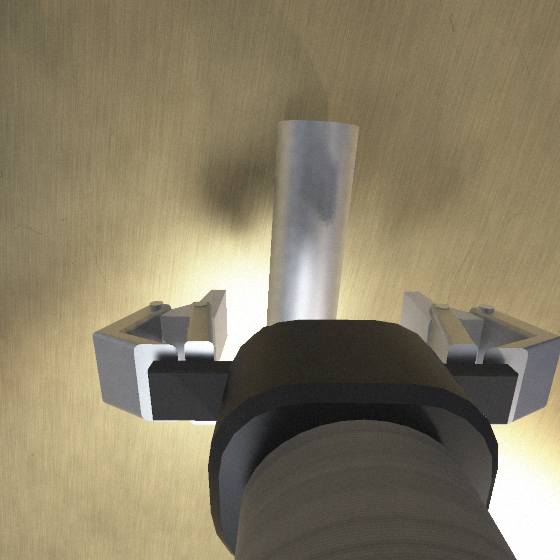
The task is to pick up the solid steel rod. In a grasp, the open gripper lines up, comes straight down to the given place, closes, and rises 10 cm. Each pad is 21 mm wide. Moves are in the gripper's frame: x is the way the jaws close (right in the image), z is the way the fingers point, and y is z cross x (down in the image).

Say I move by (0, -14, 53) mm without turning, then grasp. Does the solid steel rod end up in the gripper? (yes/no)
yes

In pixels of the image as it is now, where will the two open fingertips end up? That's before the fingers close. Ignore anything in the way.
(240, 251) and (374, 253)

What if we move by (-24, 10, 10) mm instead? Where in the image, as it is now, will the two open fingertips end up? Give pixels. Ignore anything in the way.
(178, 325) and (339, 326)

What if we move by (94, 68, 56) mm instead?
(398, 382) and (516, 383)

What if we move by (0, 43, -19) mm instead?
(222, 430) and (402, 432)

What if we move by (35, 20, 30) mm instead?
(305, 328) and (447, 329)
